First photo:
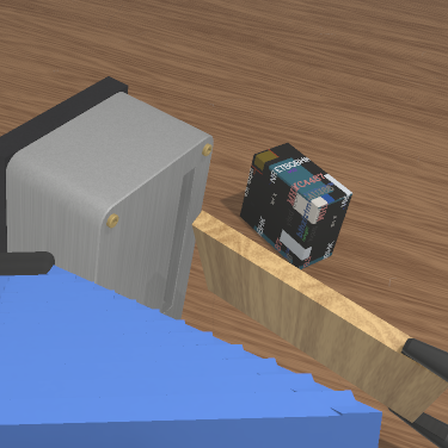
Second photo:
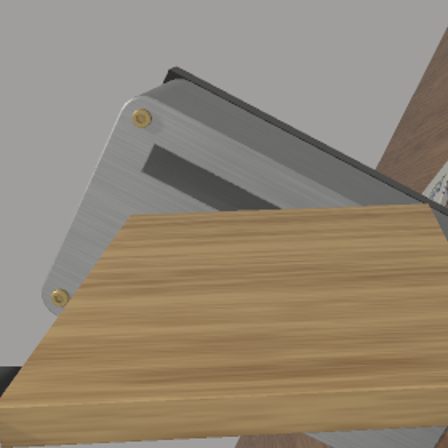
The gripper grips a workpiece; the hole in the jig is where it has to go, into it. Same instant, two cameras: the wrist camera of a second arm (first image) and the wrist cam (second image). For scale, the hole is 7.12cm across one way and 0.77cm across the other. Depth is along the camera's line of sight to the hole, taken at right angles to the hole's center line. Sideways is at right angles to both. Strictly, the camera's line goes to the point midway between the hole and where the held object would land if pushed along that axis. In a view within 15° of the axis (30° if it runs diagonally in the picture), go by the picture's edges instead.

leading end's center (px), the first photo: [205, 253]
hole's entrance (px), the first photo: [177, 246]
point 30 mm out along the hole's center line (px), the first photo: [245, 285]
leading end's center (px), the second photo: [281, 221]
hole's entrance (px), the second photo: [278, 224]
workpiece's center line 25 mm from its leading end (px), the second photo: [277, 255]
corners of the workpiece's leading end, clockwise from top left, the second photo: [130, 214], [428, 203], [428, 228], [133, 240]
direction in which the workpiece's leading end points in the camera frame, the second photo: [-0.06, -0.30, 0.95]
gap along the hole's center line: 9.9 mm
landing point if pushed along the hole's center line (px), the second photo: [285, 211]
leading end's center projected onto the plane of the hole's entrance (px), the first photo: [183, 241]
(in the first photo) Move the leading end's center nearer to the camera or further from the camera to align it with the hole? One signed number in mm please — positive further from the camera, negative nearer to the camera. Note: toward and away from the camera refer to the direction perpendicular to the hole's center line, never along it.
-2.7
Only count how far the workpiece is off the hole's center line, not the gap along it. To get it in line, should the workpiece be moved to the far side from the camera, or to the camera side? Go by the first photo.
To the camera side, 2.7 mm.
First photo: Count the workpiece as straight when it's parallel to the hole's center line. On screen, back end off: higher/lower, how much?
Lower, 2°
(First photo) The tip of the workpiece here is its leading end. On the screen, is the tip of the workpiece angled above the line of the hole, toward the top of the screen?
Yes
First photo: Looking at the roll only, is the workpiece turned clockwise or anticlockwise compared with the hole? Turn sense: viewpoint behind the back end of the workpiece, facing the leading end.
anticlockwise
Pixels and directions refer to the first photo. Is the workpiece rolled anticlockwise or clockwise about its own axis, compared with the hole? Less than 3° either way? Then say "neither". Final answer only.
anticlockwise
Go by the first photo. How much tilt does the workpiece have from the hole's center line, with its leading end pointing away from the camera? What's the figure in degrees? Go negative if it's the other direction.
-4
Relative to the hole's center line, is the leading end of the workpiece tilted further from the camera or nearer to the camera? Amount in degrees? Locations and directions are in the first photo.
4° nearer
